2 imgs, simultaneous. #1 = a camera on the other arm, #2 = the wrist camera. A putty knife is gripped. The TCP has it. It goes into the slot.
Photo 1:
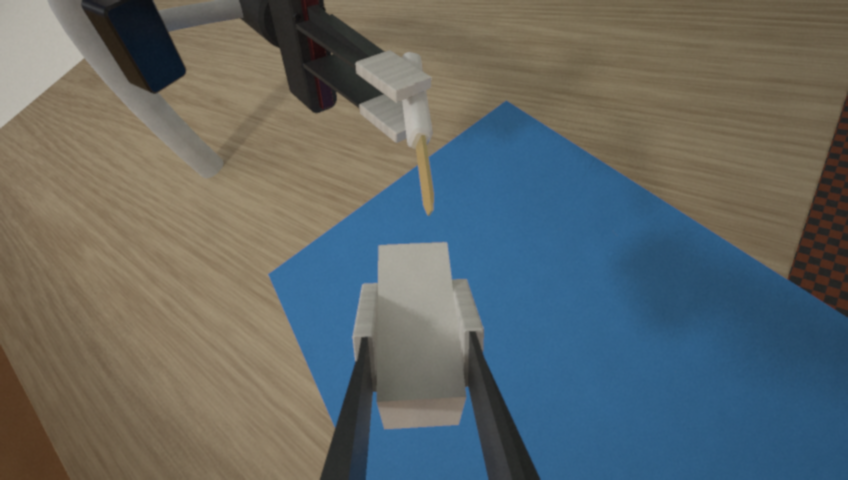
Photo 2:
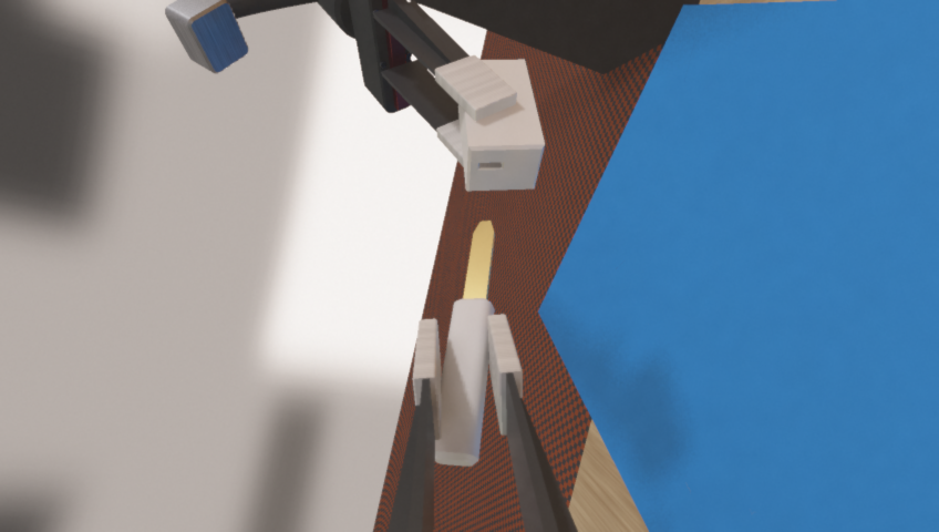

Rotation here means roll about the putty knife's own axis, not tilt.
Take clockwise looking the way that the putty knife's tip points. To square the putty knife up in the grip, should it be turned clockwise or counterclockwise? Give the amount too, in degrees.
15 deg clockwise
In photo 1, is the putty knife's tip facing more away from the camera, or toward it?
Toward
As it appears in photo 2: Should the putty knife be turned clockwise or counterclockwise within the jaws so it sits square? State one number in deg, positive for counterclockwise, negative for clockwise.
-15
